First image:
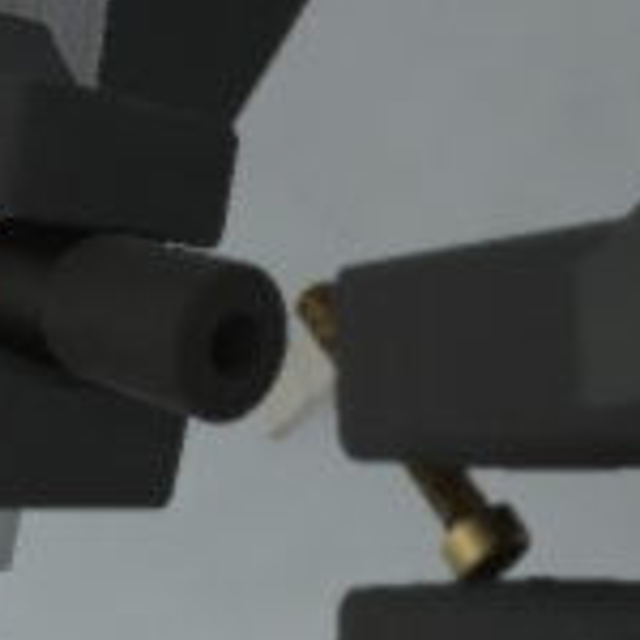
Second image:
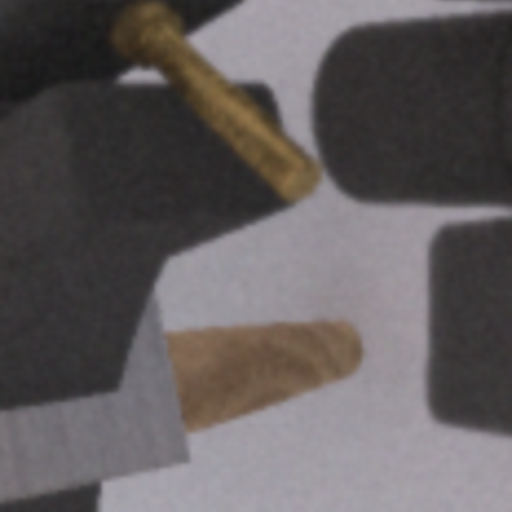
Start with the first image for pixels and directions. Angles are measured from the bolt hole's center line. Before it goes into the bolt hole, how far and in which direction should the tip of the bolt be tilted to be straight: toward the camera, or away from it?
5° away from the camera
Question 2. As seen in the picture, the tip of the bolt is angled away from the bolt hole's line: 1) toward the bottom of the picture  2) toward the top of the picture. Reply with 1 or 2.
2
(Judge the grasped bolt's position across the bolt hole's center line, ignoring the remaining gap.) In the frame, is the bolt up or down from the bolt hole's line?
It's up from the line in the frame.
